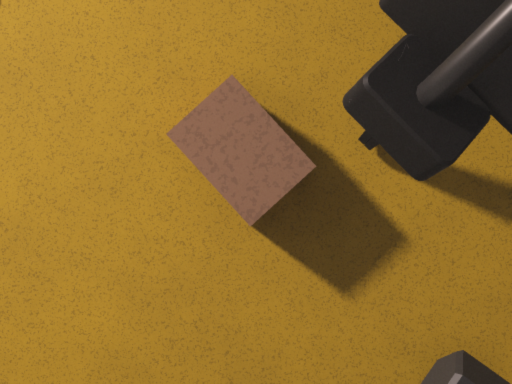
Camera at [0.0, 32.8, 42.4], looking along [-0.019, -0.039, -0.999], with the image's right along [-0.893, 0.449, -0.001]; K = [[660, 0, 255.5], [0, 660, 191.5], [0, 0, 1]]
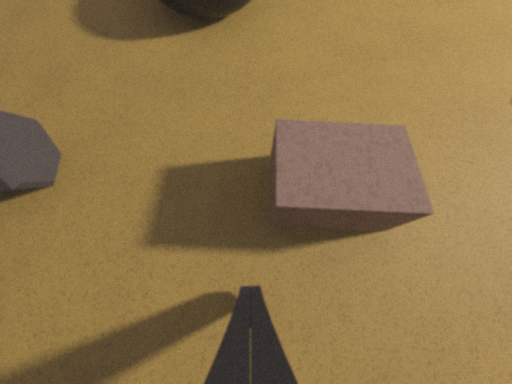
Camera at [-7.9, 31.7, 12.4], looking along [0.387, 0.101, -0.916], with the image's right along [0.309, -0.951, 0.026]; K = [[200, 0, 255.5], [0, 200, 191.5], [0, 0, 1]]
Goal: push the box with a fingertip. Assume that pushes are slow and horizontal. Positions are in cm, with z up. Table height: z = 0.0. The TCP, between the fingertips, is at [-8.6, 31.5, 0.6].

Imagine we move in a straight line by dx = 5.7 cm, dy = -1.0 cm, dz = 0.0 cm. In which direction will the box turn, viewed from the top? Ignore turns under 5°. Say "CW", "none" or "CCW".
CW

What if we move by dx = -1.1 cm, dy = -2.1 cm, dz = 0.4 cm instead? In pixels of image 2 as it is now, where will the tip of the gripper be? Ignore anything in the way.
[284, 334]

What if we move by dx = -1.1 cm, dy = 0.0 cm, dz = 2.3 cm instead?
[241, 326]

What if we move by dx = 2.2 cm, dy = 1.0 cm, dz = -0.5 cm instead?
[246, 247]
